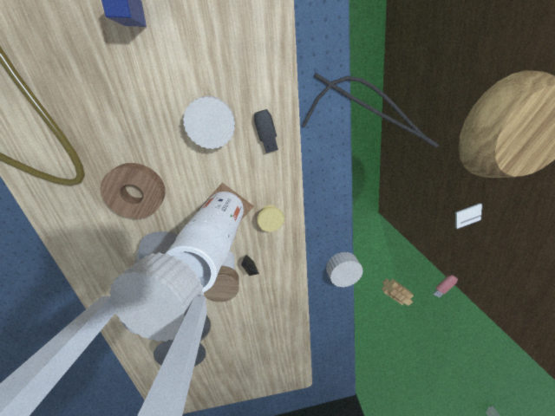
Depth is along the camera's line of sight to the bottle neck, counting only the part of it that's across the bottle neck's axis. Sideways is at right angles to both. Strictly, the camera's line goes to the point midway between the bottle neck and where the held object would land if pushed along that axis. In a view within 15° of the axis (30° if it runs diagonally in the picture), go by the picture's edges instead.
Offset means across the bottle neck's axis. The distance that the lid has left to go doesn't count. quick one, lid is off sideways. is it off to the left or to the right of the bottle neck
to the left
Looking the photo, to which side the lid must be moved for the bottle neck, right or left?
Right
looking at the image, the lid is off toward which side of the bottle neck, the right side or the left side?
the left side
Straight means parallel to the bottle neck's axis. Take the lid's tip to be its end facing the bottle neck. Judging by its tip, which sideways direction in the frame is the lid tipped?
Right
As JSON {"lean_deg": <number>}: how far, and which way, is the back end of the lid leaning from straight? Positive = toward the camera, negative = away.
{"lean_deg": -7}
